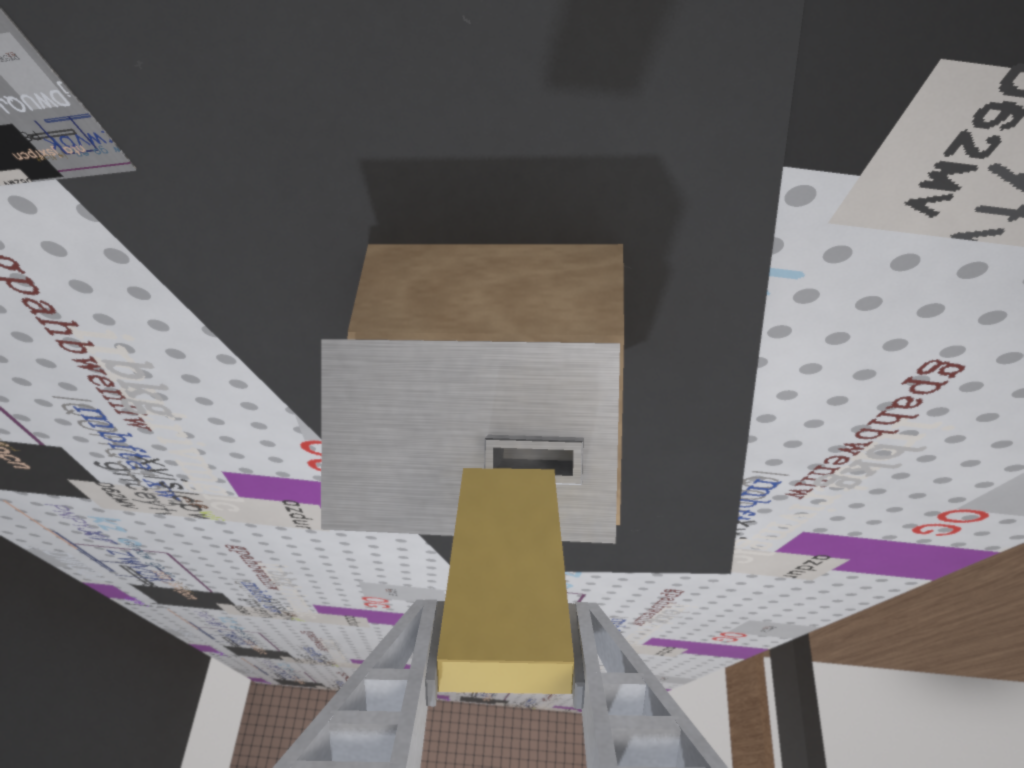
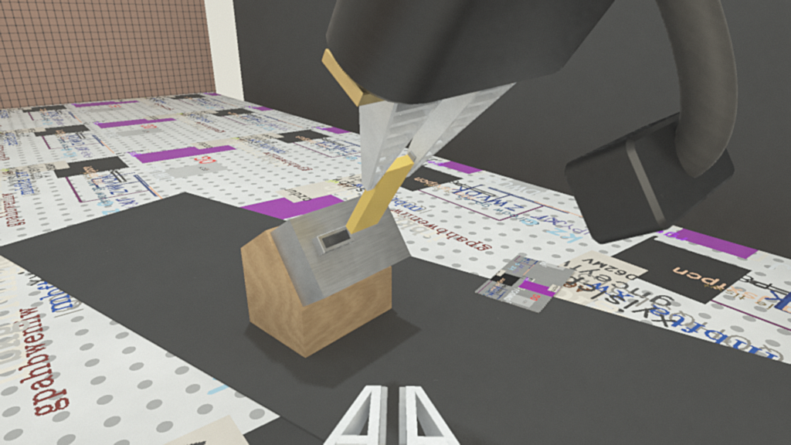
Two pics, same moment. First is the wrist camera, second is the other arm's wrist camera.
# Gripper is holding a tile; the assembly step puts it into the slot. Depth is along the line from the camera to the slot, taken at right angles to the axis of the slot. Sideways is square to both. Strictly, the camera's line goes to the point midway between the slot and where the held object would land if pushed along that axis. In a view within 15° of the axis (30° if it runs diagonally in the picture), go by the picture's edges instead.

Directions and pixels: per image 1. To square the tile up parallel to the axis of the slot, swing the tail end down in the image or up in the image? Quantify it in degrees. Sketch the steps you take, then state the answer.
Tip at (508, 480)
50 mm back along its center line: (505, 647)
If it were straight, that would be at (469, 547)
The difference has a component of 106.5 px down in the image
At about 6.48 px/mm, that's 106.5 / 6.48 = 16.4 mm
Its tail end leans asin(16.4 / 50) = 19° that way, so its tip points up in the image
So: Up, 19°
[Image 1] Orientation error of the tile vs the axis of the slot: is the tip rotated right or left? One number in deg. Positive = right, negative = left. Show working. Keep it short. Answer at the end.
Tip at (508, 480)
50 mm back along its center line: (505, 647)
If it were straight, that would be at (469, 547)
The difference has a component of 32.9 px right
At about 6.53 px/mm, that's 32.9 / 6.53 = 5.0 mm
Its tail end leans asin(5.0 / 50) = 6° that way, so its tip points left
So: -6
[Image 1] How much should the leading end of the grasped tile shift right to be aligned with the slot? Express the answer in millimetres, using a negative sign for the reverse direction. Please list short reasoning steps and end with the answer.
Tip at (508, 480), slot at (532, 461)
Gap along the axis ≈ 23.3 mm
Pushed straight in, it lands at (519, 462)
Its miss has a component of 13.8 px left
Scale that way ≈ 3.94 px/mm
Offset = 13.8 / 3.94 = 3.5 mm
So: +3.5
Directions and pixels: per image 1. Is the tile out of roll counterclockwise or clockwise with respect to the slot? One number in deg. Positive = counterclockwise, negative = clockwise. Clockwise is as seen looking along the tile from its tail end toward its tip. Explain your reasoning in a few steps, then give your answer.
Across its tip, its midline runs from (463, 479) to (553, 481)
Matched to the slot, that would run from (463, 480) to (553, 480)
So it's rolled about 1° clockwise
So: -1
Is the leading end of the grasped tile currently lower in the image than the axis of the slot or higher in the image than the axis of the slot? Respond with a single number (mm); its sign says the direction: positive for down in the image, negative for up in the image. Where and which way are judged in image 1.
+0.2
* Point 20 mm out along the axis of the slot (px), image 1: (525, 477)
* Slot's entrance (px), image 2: (336, 238)
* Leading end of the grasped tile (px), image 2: (361, 225)
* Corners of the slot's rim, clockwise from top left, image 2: (321, 238), (346, 229), (350, 238), (326, 248)
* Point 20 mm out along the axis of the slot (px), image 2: (354, 228)
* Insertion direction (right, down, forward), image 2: [-0.61, 0.31, 0.72]
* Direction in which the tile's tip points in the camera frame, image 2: [-0.37, 0.56, 0.74]
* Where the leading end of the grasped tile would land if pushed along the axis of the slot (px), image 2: (340, 236)
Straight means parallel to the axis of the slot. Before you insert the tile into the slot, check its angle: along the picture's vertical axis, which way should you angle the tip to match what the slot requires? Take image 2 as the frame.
Up
